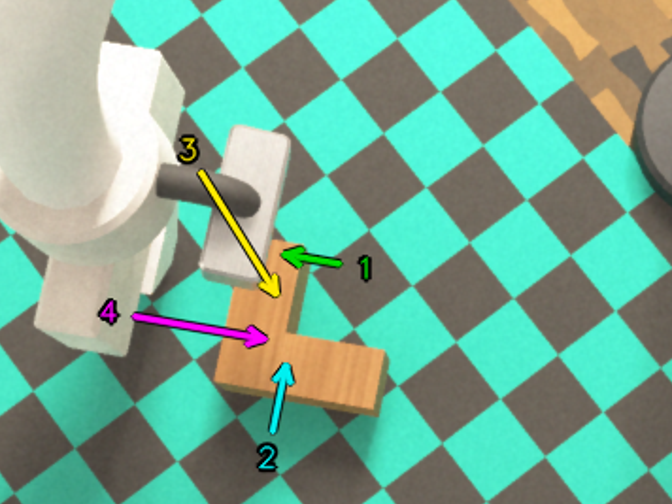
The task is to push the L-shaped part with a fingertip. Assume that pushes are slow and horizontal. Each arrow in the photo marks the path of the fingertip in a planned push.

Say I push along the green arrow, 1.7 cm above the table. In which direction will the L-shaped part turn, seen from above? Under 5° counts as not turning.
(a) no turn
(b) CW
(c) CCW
c
